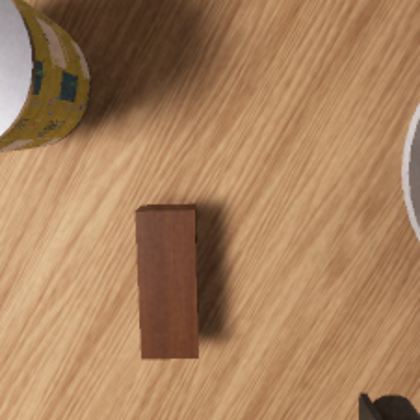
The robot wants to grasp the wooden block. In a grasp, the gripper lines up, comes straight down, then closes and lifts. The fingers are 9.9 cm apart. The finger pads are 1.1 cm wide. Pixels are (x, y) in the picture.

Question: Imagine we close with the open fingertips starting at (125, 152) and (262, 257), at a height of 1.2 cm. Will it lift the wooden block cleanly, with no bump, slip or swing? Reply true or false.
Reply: false
